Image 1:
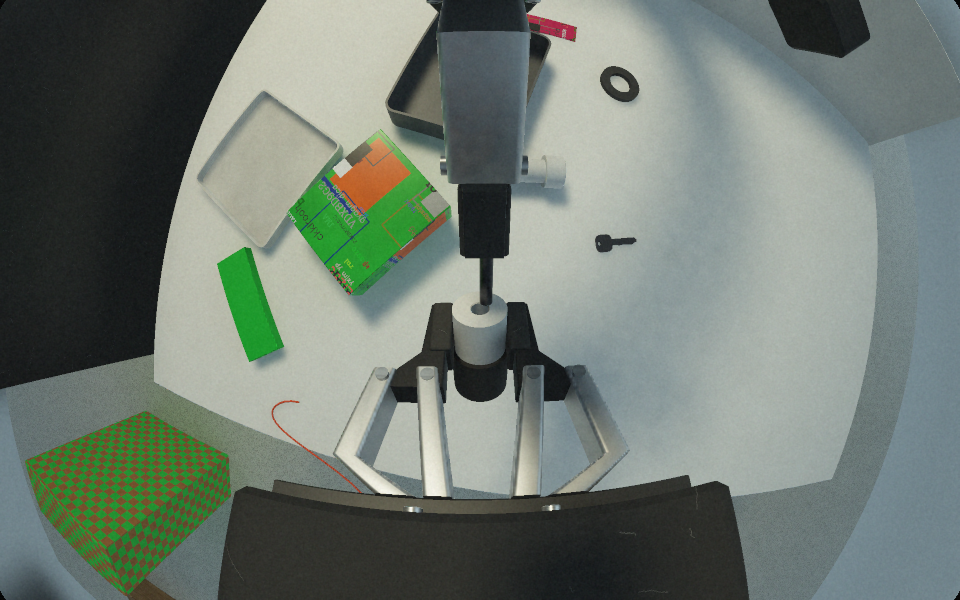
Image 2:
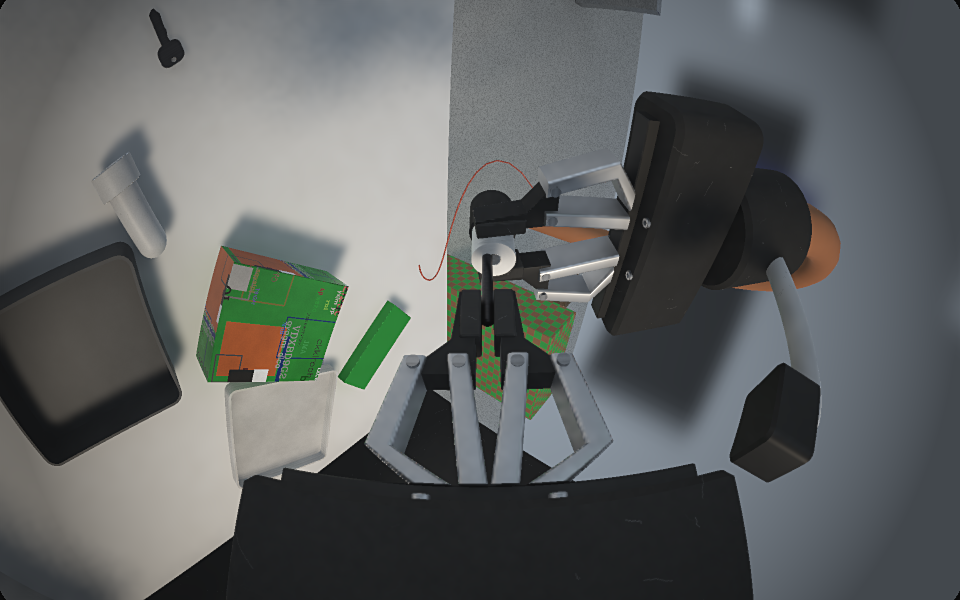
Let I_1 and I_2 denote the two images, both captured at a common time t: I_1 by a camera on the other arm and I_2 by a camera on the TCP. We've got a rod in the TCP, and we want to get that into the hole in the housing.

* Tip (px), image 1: [485, 303]
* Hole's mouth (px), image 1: [479, 308]
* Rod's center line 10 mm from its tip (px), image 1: [486, 280]
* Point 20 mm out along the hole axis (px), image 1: [479, 261]
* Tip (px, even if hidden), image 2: [487, 256]
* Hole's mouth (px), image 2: [493, 260]
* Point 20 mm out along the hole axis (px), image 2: [494, 293]
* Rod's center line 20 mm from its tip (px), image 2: [487, 289]
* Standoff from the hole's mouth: 0.2 mm
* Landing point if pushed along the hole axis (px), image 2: [487, 256]
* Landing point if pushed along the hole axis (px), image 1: [485, 303]
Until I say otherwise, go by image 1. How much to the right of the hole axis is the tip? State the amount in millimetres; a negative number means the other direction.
2.3
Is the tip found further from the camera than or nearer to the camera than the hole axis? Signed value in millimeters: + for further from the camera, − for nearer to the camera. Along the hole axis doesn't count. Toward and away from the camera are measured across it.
2.8
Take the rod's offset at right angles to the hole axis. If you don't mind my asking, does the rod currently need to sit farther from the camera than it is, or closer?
closer
